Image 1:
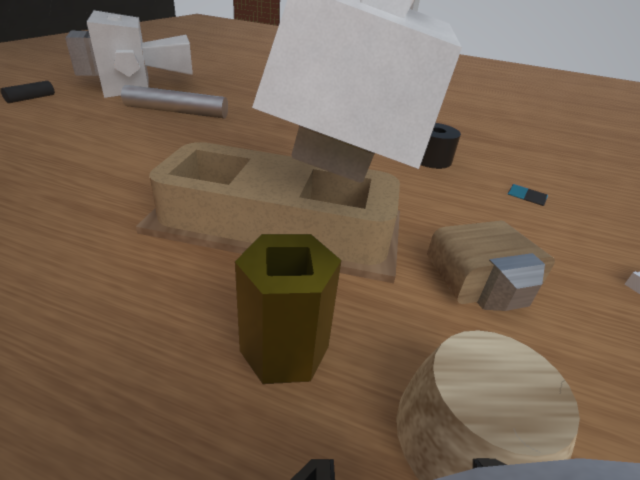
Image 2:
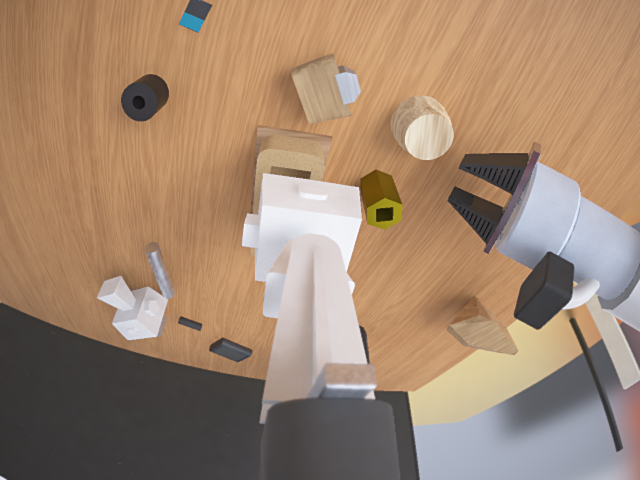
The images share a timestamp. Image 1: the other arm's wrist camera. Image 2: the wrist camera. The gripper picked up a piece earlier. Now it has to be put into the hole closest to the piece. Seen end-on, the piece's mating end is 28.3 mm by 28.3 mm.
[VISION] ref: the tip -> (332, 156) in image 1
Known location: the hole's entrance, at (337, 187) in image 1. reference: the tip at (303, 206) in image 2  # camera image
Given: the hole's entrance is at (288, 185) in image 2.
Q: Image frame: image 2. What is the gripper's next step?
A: Swing the piece's tail end 12° to the far side, pivoting on its tip. Move the piece 11.7 mm left and 3.3 mm to the near side. Then guide it straight in.
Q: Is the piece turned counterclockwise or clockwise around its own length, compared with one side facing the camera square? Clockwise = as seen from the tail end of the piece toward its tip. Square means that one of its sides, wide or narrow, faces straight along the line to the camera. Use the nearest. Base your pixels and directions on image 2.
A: clockwise
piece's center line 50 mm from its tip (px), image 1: (378, 21)
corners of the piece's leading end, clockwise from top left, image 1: (308, 133), (367, 154), (360, 183), (292, 158)
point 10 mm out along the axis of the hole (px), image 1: (339, 167)
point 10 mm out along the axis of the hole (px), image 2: (287, 193)
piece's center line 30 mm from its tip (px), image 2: (304, 228)
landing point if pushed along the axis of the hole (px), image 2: (304, 190)
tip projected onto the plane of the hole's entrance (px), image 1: (327, 199)
